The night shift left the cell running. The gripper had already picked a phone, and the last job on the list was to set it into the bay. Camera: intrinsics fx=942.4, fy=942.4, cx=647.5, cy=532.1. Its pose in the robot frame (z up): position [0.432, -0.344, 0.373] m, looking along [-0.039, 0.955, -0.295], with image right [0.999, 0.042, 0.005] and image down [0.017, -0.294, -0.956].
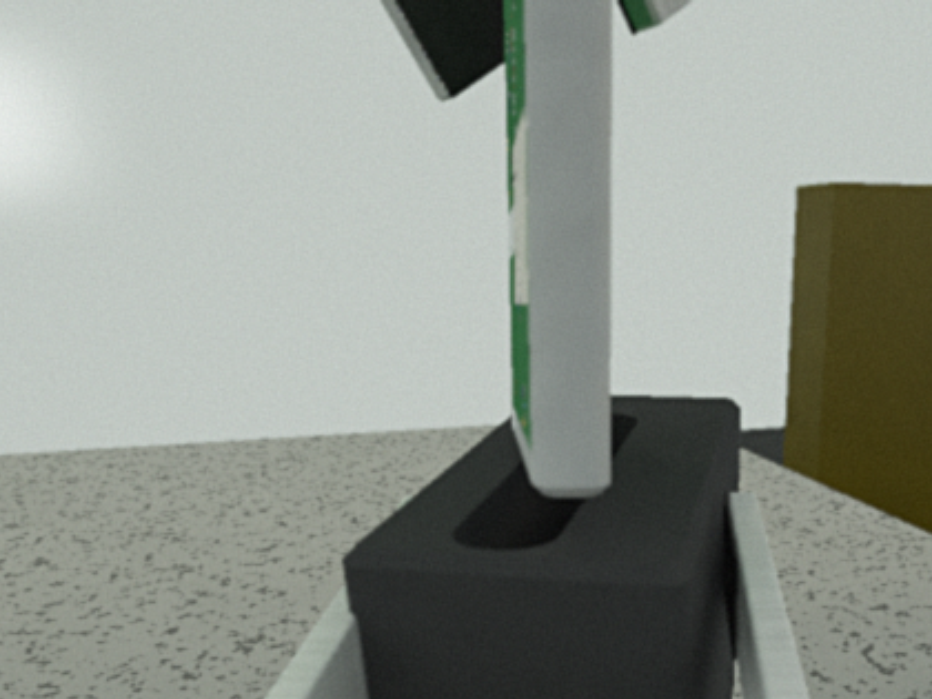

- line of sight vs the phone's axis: 81 degrees
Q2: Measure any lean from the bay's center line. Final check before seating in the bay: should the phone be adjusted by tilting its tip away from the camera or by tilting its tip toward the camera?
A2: It should be adjusted by tilting its tip 7° away from the camera.
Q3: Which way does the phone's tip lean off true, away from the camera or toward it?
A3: Toward
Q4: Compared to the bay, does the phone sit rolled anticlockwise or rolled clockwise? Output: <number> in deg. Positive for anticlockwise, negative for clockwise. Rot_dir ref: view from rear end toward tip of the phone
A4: +20
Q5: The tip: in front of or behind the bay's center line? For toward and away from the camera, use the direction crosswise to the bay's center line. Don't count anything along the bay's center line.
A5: in front
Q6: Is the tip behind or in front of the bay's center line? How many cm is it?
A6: 1.0 cm in front
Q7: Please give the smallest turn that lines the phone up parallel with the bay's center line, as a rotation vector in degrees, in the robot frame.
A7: [8, -1, 0]
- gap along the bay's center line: 0.5 cm
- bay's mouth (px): (561, 466)
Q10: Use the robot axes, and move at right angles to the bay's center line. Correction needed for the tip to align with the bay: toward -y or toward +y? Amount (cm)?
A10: 1.0 cm +y
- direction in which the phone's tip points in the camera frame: [-0.01, 0.97, 0.23]
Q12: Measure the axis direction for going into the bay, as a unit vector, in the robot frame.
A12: [0.01, 0.07, -1.00]
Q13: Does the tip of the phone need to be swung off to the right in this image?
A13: Yes.
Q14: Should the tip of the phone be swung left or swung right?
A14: It should be swung right.
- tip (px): (551, 455)
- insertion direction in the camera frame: [0.01, 0.93, 0.36]
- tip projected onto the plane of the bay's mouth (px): (553, 485)
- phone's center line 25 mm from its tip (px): (550, 289)
